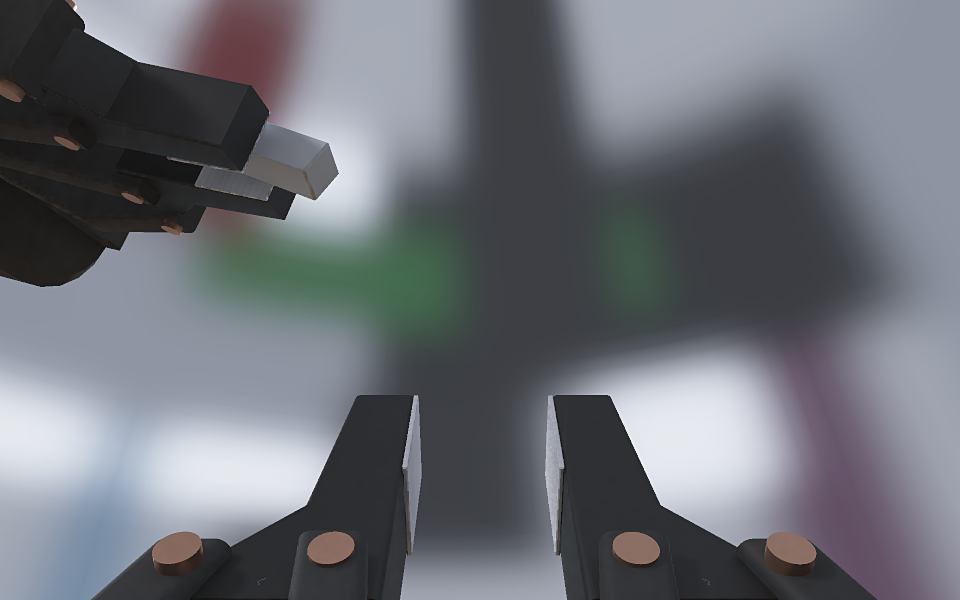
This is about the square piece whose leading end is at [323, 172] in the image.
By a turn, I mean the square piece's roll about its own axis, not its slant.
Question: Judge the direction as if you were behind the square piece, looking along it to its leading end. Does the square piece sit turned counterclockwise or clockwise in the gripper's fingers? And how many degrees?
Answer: Counterclockwise, 13 degrees
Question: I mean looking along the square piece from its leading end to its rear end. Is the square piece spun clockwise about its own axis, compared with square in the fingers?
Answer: Yes
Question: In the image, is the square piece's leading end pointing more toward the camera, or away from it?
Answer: Toward
